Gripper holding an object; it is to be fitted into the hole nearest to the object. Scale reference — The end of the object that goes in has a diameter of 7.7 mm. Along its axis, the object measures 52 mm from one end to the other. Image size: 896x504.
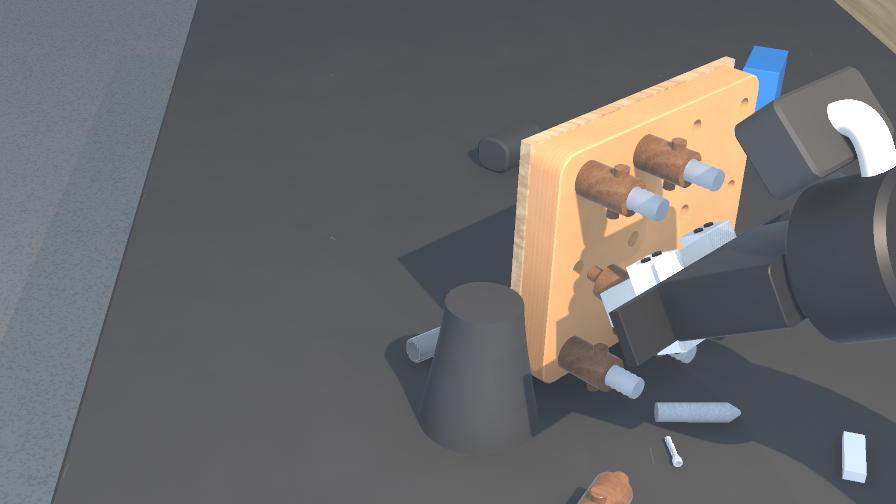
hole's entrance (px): (577, 268)
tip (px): (591, 272)
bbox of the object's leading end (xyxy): [586, 265, 597, 279]
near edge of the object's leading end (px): (588, 270)
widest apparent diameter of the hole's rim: 18 px
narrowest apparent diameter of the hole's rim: 9 px
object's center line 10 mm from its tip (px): (607, 282)
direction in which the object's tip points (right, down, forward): [-0.70, -0.47, 0.54]
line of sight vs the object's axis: 63°
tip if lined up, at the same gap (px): (594, 276)
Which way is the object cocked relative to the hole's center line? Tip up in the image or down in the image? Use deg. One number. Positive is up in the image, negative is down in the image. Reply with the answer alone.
6
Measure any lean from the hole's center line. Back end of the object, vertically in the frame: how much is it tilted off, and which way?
6°, down
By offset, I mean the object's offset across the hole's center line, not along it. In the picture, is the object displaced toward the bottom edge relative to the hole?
No
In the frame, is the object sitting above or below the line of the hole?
Above
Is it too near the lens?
Yes
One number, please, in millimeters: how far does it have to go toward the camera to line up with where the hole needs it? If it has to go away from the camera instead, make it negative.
-4 mm
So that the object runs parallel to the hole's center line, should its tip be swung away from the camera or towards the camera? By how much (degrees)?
away, 3°
